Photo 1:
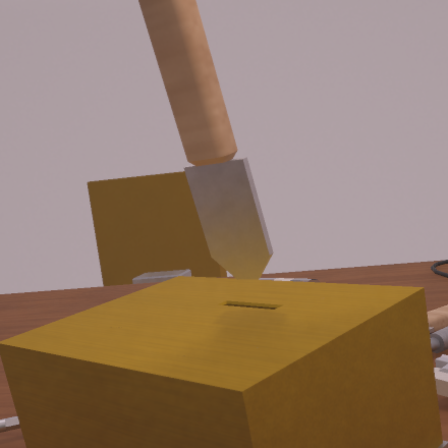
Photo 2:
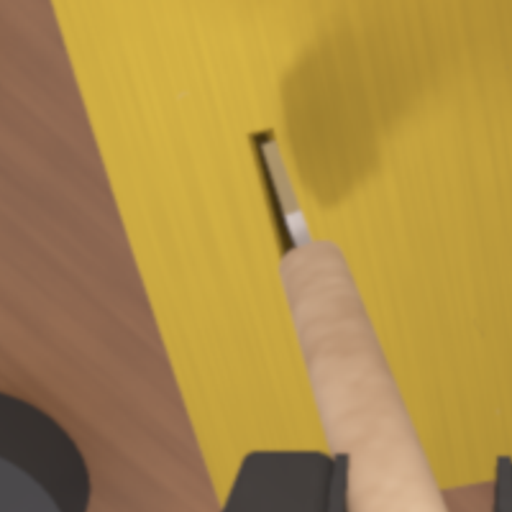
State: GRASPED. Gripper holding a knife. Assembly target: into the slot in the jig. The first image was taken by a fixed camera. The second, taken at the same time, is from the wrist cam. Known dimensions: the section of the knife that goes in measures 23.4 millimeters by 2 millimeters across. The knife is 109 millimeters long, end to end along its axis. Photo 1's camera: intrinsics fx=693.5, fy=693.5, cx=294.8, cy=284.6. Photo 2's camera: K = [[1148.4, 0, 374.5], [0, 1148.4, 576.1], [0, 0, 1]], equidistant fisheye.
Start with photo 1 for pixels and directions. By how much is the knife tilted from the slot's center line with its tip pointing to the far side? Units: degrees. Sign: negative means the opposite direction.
+5.1
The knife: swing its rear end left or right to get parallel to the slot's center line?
Right
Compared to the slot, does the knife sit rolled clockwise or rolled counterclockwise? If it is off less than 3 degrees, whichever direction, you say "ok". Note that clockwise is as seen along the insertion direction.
Counterclockwise
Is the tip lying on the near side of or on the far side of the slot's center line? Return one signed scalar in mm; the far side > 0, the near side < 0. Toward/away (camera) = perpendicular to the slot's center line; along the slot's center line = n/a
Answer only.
-5.4
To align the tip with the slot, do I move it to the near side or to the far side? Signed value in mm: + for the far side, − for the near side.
+5.4
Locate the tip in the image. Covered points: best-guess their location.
(248, 279)
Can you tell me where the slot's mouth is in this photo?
(249, 304)
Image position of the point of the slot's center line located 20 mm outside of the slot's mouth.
(237, 244)
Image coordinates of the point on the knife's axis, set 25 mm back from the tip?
(226, 202)
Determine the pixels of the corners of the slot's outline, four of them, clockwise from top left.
(220, 304), (226, 301), (280, 305), (274, 308)
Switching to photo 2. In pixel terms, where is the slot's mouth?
(278, 200)
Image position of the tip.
(287, 193)
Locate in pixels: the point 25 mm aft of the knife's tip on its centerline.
(308, 254)
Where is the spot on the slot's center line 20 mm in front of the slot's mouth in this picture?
(276, 250)
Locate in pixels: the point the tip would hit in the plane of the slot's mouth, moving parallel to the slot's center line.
(287, 171)
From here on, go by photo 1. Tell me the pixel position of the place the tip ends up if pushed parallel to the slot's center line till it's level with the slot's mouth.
(254, 308)
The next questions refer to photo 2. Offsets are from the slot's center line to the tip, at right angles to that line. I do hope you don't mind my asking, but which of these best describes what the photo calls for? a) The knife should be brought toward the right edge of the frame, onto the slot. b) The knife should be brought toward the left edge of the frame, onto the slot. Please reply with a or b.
b
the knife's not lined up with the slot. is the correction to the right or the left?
to the left
